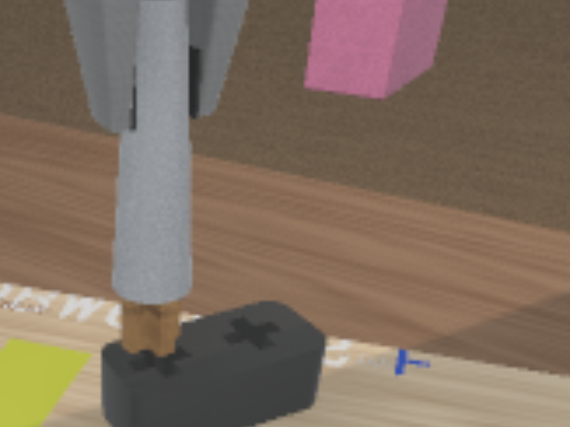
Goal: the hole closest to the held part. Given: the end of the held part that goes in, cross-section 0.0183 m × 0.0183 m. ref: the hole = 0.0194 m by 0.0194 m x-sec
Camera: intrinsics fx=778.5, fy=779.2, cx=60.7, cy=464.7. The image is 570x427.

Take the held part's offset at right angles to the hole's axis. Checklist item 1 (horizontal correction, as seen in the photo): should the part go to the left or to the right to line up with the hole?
Right

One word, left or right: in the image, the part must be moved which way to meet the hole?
right

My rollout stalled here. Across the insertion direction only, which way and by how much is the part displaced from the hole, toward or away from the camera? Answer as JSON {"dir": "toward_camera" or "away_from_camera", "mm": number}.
{"dir": "away_from_camera", "mm": 3.9}

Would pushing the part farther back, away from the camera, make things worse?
Yes

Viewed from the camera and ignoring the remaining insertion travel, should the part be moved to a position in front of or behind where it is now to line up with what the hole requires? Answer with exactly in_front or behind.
in_front
